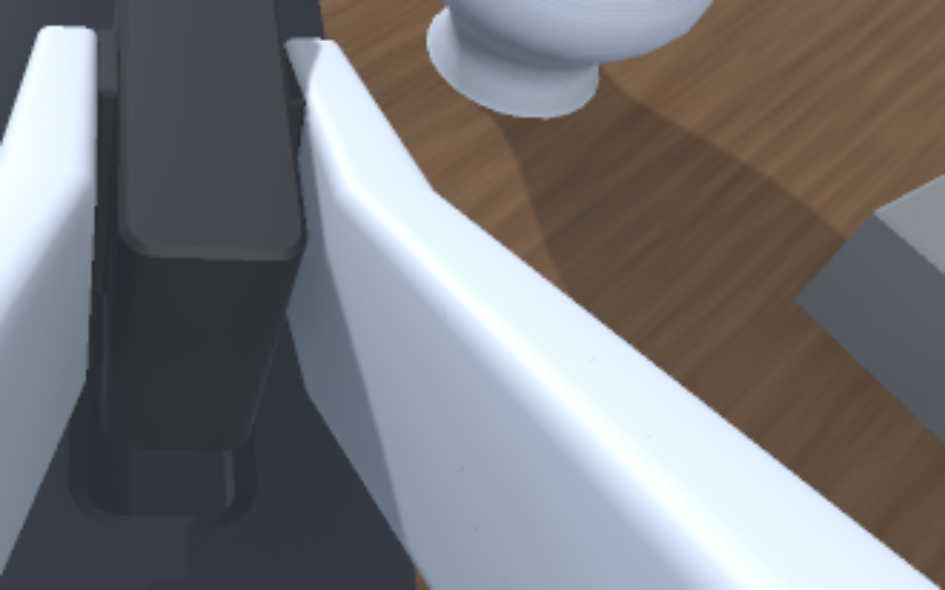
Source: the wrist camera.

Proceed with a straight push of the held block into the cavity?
Yes. It's lined up and straight, so push it straight in.
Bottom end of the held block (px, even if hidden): [170, 253]
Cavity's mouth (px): [160, 309]
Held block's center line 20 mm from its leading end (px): [190, 122]
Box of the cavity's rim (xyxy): [89, 153, 235, 508]
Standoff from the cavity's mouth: 10.2 mm
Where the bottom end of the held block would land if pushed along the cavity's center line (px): [162, 307]
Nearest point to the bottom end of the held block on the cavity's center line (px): [168, 254]
